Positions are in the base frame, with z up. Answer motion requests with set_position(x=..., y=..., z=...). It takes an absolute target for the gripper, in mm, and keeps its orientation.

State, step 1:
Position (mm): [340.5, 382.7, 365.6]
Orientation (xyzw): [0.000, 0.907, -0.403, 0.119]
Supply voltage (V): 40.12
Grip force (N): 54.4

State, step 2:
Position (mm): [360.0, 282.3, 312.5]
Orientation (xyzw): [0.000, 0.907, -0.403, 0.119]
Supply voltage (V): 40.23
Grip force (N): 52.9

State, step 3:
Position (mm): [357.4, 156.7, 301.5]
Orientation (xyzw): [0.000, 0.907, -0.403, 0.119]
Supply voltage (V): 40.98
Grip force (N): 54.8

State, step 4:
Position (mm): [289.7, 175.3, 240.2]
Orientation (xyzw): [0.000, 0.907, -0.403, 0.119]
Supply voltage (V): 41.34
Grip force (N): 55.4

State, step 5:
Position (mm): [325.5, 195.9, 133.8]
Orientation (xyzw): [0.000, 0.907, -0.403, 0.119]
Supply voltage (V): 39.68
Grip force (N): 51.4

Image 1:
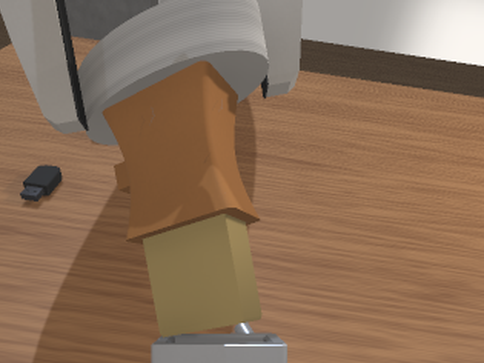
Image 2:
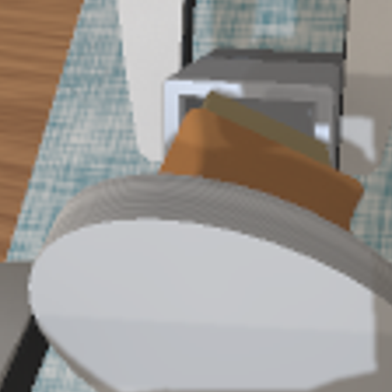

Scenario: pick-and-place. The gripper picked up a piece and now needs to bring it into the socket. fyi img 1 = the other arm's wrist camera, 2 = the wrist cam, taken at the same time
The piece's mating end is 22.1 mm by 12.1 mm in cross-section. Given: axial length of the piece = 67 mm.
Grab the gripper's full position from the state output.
[325.5, 195.9, 133.8]

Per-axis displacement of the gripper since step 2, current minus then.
[-34.5, -86.4, -178.7]
